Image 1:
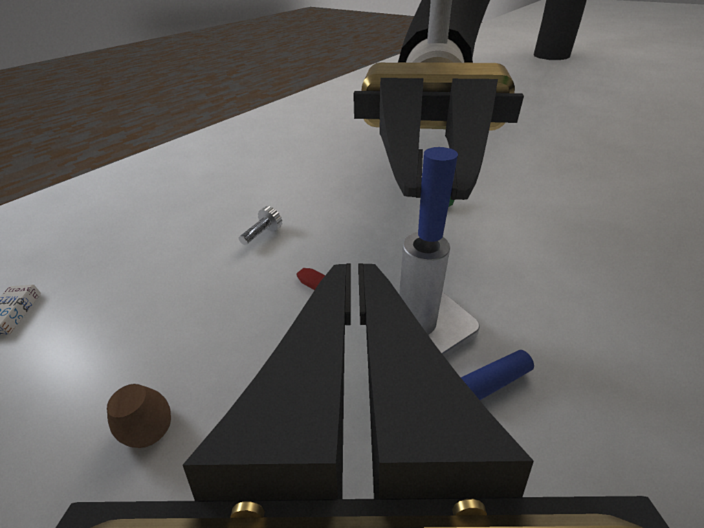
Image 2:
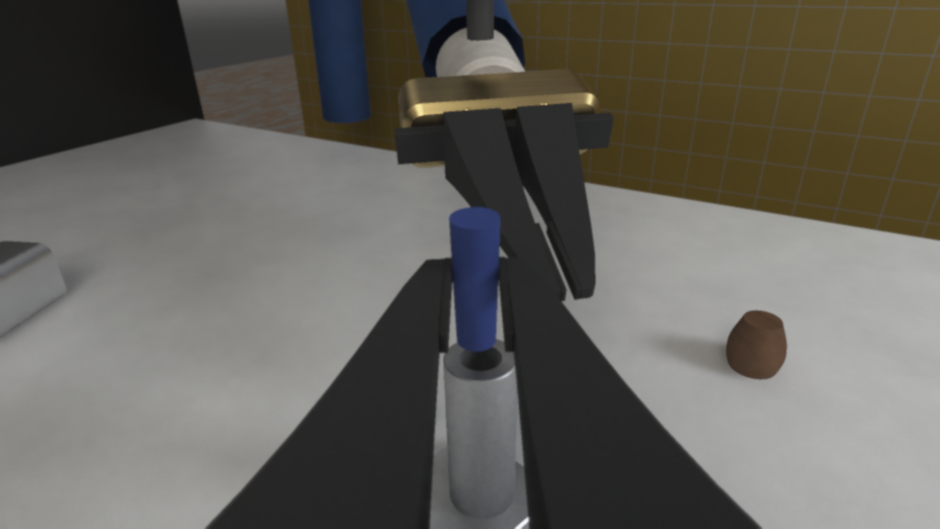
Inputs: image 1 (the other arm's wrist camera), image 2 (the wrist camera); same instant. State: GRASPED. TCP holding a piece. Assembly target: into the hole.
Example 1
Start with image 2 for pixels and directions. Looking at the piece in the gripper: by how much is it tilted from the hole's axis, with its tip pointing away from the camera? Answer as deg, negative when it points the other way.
2.3

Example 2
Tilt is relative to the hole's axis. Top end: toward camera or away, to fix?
away
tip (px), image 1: [430, 234]
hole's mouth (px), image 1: [426, 244]
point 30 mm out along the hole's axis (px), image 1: [433, 187]
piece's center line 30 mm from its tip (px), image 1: [438, 172]
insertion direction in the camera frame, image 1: [0.03, 0.75, 0.66]
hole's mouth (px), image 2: [480, 357]
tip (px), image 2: [476, 339]
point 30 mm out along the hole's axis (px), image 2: [479, 265]
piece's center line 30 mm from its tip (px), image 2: [475, 245]
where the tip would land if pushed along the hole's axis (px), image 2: [476, 357]
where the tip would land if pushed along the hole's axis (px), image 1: [428, 245]
